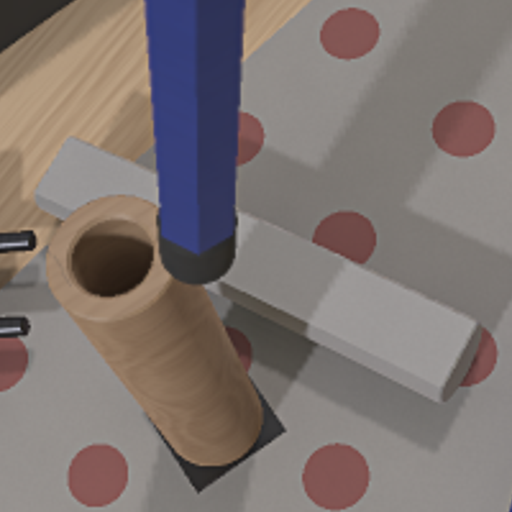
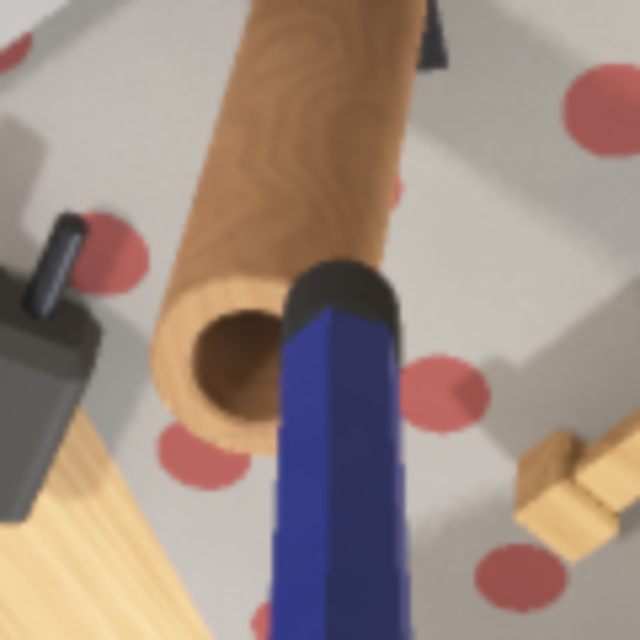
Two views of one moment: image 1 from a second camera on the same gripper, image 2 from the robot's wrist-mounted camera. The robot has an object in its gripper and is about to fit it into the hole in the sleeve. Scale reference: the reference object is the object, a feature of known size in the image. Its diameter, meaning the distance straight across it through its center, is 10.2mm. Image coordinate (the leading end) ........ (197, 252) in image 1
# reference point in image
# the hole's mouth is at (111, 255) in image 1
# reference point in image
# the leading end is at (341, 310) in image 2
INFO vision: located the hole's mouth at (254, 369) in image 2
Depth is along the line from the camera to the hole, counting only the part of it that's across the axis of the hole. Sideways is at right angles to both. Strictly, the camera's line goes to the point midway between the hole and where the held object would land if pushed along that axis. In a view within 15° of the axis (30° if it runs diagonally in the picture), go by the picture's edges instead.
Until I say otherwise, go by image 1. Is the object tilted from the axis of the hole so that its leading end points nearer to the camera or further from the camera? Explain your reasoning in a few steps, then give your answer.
Leading end at (197, 252)
50 mm back along its center line: (194, 59)
If it were straight, that would be at (100, 49)
The difference has a component of 48.6 px nearer to the camera
At about 8.17 px/mm, that's 48.6 / 8.17 = 5.9 mm
Its tail end leans asin(5.9 / 50) = 7° that way, so its leading end points further from the camera
Answer: further
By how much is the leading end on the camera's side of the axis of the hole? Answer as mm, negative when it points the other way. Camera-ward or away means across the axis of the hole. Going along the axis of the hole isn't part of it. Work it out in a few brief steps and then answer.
Image 1: leading end at (197, 252), hole at (111, 255)
Image 2: leading end at (341, 310), hole at (254, 369)
Let g be the gap along the axis, d the offset away from image 1's camera, and s the offset to the right in image 1
s ≈ 10.6 mm
In image 1 it looks -5.7 mm out along the axis: 0.48 g + 0.88 d - 0.05 s = -5.7
In image 2 it looks 6.1 mm across the axis (right is positive): -0.94 d - 0.33 s = 6.1
Solving: g = 7.9 mm, d = -10.2 mm
Answer: 10.2
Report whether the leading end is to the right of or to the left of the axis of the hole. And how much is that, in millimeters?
right, 10.6 mm
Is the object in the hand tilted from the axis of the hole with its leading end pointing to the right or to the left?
left
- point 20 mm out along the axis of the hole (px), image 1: (71, 193)
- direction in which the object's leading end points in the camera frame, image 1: [-0.03, 0.24, 0.97]
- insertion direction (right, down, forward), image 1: [0.16, 0.27, 0.95]
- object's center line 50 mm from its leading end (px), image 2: (341, 586)
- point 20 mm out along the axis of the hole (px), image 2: (225, 496)
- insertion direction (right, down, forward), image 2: [0.10, -0.64, 0.76]
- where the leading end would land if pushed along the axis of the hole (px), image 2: (350, 263)
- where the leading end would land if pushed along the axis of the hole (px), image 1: (208, 275)
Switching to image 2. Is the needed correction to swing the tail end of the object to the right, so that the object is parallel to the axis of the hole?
no
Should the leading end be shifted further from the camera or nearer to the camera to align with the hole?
further
